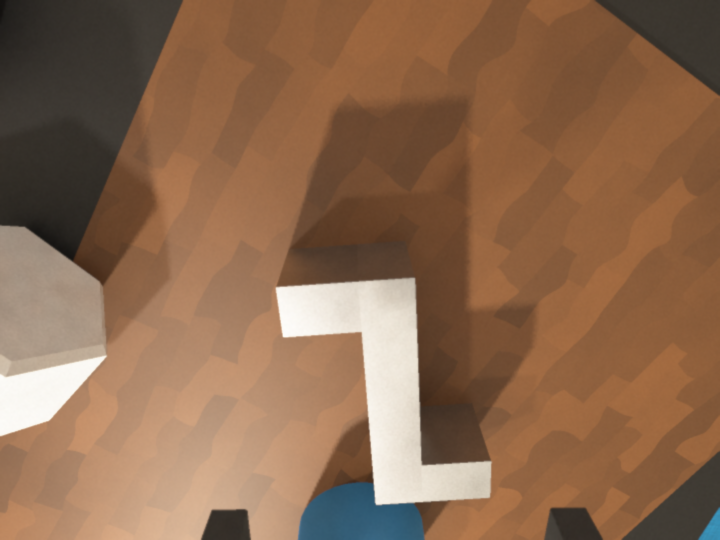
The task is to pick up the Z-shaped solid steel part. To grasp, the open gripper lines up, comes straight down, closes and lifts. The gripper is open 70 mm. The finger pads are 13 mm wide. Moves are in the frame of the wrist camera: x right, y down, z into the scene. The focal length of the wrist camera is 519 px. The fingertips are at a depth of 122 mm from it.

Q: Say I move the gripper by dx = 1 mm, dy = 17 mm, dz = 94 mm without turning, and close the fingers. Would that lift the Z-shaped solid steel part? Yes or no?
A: No
